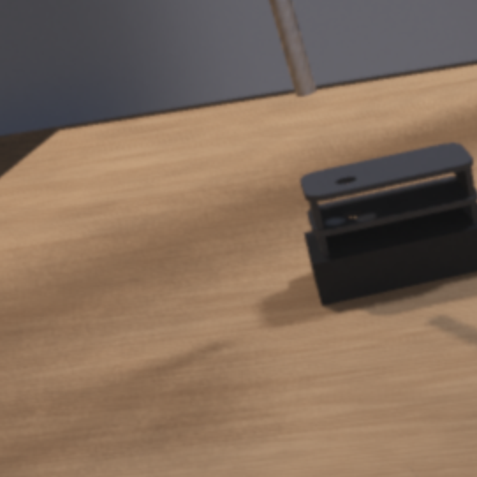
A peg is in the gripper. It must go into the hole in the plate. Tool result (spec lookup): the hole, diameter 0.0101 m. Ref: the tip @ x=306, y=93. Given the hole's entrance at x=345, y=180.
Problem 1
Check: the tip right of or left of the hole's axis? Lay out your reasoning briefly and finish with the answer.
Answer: Tip at x=306, y=93, hole at x=345, y=180
Gap along the axis ≈ 41.9 mm
Pushed straight in, it lands at x=325, y=186
Its miss has a component of 20.8 px left
Scale that way ≈ 2.25 px/mm
Offset = 20.8 / 2.25 = 9.2 mm
Answer: left
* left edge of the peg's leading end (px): x=296, y=96
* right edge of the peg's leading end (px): x=316, y=90
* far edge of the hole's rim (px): x=345, y=177
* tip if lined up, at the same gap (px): x=327, y=87
